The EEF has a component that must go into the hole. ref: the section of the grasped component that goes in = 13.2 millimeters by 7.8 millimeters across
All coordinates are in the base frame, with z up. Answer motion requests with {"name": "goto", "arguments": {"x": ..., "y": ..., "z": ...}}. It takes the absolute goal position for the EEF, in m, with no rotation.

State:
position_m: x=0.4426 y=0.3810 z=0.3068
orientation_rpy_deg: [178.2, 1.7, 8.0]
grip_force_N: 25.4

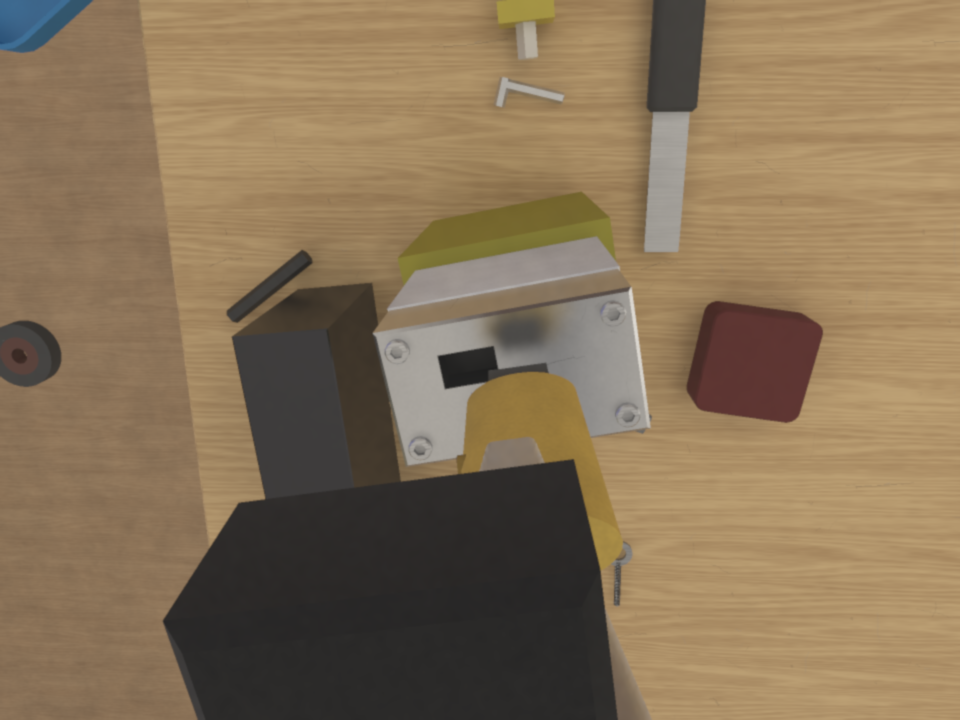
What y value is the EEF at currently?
0.3810 m
